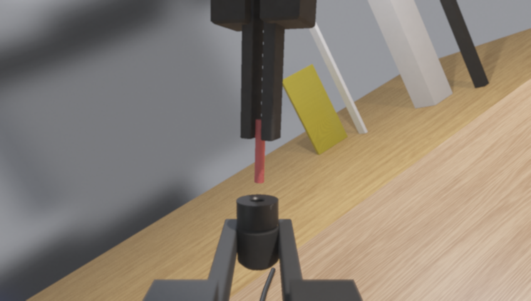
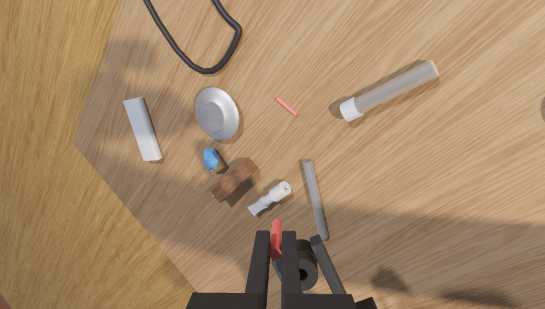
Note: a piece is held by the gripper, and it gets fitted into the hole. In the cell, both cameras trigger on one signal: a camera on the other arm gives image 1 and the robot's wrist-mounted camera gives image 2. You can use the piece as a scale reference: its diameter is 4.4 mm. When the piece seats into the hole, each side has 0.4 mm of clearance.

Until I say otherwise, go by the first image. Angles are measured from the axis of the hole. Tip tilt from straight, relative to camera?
5° away from the camera.

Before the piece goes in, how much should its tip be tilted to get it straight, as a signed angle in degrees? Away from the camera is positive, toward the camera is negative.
-5°

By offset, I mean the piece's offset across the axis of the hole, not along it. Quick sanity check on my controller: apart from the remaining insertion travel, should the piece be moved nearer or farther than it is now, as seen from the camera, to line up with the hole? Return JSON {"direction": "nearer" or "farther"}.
{"direction": "nearer"}

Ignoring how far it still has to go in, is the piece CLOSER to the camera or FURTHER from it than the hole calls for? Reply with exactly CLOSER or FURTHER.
FURTHER

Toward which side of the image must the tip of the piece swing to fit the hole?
Right

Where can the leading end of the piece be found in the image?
(259, 181)

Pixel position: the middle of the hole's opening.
(257, 199)

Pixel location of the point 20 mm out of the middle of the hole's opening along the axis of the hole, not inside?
(256, 144)

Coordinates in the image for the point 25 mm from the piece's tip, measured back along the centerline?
(260, 125)

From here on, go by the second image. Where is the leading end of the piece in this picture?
(277, 223)

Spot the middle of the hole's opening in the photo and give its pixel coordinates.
(300, 275)

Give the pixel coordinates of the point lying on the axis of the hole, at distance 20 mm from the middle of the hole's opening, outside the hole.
(300, 300)

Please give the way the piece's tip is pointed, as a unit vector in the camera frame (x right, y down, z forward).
[0.03, -0.19, 0.98]

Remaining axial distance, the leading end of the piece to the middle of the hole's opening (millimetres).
0.7 mm

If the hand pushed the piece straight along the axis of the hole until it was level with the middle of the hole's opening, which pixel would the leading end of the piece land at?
(277, 223)

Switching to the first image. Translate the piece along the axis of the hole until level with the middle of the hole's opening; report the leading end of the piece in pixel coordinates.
(259, 183)

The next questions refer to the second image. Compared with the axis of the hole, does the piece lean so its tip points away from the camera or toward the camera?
Toward

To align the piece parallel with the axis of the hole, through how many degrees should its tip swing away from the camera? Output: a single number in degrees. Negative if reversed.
3

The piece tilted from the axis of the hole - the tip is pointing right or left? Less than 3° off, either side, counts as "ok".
Left
